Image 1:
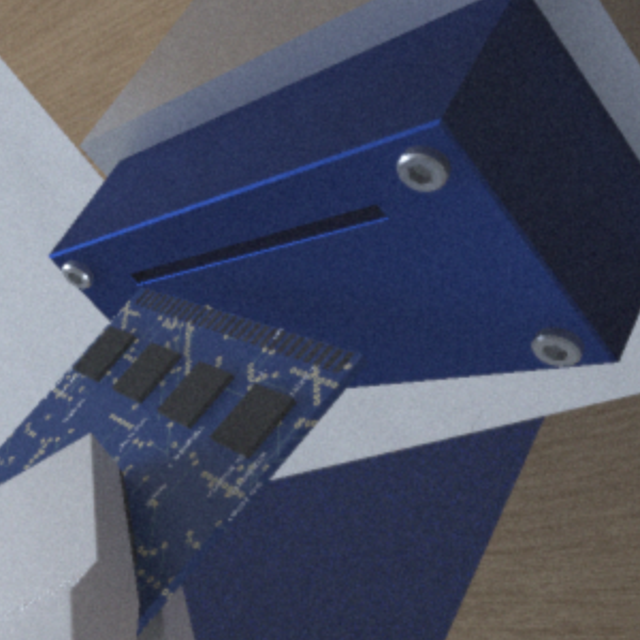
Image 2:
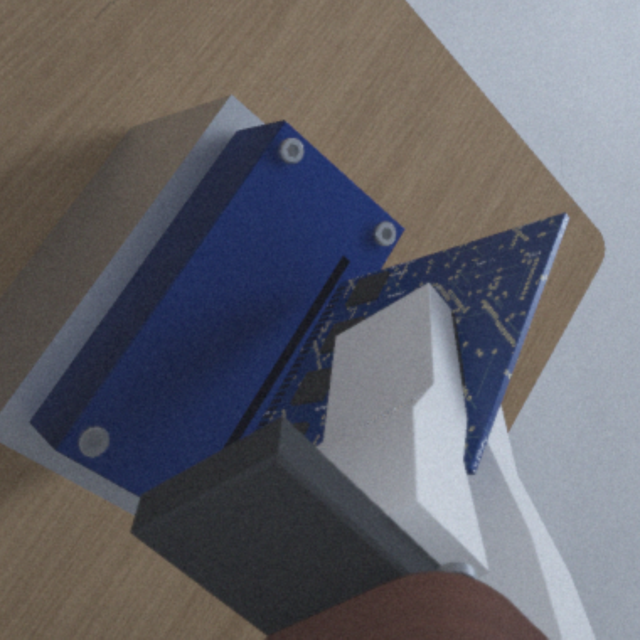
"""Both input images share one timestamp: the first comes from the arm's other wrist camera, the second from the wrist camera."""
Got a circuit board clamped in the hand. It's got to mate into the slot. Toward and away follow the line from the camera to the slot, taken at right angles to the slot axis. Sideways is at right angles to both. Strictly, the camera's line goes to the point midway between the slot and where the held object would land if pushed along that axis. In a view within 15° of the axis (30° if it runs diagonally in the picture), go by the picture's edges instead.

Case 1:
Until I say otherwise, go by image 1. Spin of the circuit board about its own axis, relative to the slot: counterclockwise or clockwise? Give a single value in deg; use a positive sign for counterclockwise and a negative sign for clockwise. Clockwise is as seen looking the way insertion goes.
-8
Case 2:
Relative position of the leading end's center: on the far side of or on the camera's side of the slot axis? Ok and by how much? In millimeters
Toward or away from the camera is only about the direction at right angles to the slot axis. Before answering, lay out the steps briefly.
Image 1: leading end at (238, 317), slot at (238, 250)
Image 2: leading end at (289, 374), slot at (287, 354)
Let g be the gap along the axis, d the offset away from image 1's camera, and s the offset to the right in image 1
s ≈ 5.6 mm
In image 1 it looks 8.7 mm out along the axis: 0.81 g + 0.58 d - 0.01 s = 8.7
In image 2 it looks 4.2 mm across the axis (down is positive): -0.98 d + 0.22 s = 4.2
Solving: g = 13.0 mm, d = -3.0 mm
Answer: 3.0 mm to the camera's side
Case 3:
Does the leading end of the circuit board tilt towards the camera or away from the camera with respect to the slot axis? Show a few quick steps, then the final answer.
If it were straight, the circuit board would be seen about 57° from end-on
It's seen about 74° from end-on
Its back end leans 74 - 57 = 17° away from the camera, so its leading end points towards the camera
Answer: towards
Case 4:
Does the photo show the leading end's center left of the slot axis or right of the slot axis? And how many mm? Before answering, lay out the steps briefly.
Leading end at (238, 317), slot at (238, 250)
Gap along the axis ≈ 12.9 mm
Pushed straight in, it lands at (275, 259)
Its miss has a component of 35.1 px right
Scale that way ≈ 6.21 px/mm
Offset = 35.1 / 6.21 = 5.7 mm
Answer: 5.7 mm right
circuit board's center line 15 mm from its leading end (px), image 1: (176, 388)
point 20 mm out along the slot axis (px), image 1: (180, 339)
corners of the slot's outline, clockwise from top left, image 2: (343, 255), (350, 261), (226, 461), (218, 456)
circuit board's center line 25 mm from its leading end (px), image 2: (361, 360)
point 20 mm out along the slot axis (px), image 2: (328, 366)
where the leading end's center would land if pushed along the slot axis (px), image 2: (265, 366)
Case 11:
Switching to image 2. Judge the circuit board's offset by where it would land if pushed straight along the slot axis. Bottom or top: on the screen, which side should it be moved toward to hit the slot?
top
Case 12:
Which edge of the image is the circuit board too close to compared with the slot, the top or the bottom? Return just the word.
bottom
